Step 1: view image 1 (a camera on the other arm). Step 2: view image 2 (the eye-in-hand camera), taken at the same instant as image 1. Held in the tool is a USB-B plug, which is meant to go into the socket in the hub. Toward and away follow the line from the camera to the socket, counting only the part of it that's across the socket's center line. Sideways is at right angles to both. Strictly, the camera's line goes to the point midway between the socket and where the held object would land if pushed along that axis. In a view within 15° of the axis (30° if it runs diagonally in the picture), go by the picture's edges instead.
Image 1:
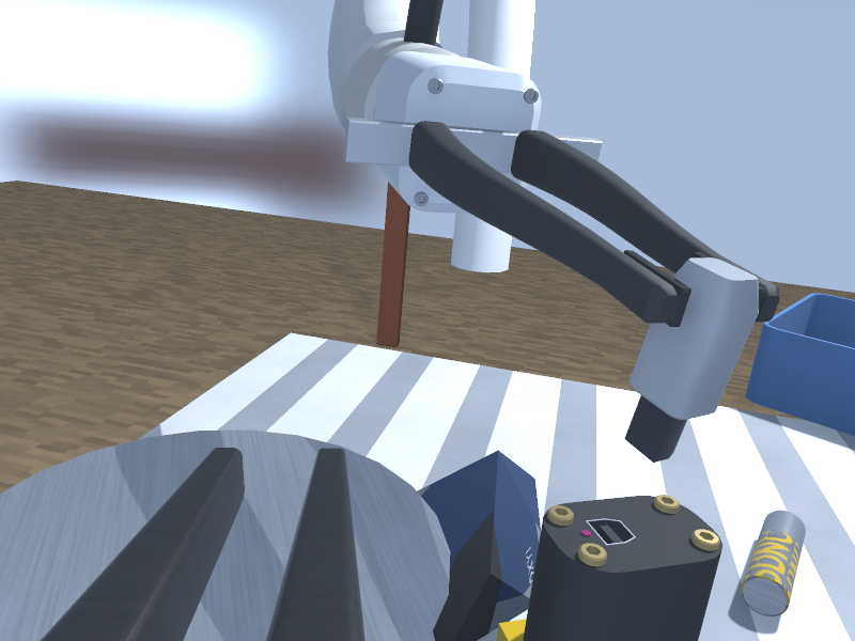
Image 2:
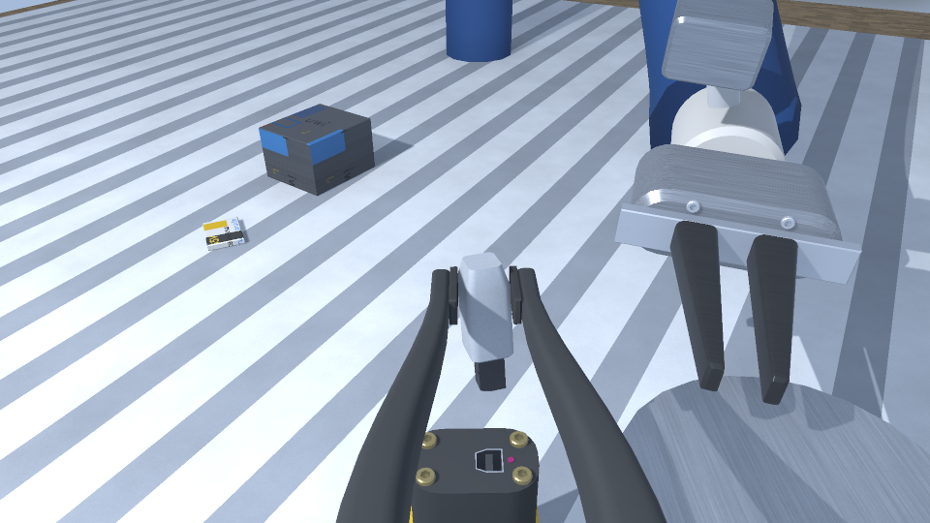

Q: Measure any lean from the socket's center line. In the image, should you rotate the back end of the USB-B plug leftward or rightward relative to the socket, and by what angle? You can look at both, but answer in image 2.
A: Rightward, 3.7°
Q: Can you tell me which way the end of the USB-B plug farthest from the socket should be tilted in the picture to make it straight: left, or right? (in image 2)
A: Right
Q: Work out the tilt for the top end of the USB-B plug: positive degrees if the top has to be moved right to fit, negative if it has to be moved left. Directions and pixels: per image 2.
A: +3.7°
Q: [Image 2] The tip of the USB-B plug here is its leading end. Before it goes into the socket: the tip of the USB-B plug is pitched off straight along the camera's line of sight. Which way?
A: Toward the lens
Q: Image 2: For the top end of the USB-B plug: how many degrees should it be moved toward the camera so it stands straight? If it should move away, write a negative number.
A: +8.4°
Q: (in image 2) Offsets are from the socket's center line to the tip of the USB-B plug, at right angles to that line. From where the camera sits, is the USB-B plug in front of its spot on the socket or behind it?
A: behind
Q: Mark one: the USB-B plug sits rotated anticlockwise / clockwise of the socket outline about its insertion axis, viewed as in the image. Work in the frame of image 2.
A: anticlockwise
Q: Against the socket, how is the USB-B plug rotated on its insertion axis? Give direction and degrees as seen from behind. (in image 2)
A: Anticlockwise 14.1°
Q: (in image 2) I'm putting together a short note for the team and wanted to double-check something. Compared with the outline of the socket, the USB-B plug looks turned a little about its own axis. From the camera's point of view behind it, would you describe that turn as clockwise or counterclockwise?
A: Counterclockwise
